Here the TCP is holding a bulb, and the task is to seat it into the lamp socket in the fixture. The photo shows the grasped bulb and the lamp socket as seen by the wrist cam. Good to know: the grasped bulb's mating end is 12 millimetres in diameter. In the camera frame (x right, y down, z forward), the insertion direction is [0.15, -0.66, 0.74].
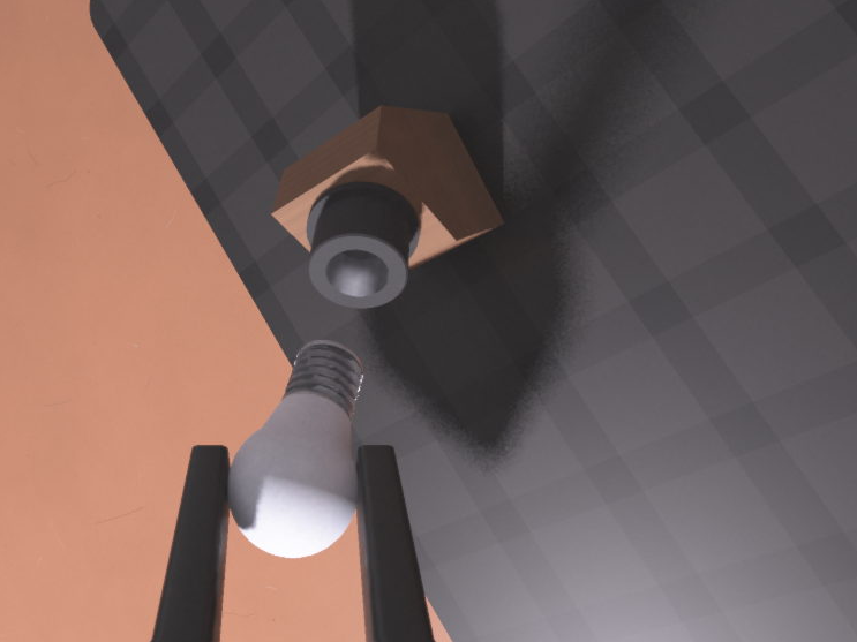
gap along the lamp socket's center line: 28.1 mm
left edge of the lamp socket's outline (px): [325, 269]
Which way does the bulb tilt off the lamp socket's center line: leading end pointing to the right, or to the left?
right
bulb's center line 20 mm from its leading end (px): [300, 460]
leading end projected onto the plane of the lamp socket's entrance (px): [346, 256]
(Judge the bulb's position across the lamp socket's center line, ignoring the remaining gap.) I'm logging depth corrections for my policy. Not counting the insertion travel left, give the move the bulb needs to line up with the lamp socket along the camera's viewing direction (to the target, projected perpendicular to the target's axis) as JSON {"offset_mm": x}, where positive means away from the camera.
{"offset_mm": 4.4}
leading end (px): [331, 362]
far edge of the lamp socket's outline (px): [354, 296]
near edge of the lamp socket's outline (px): [360, 250]
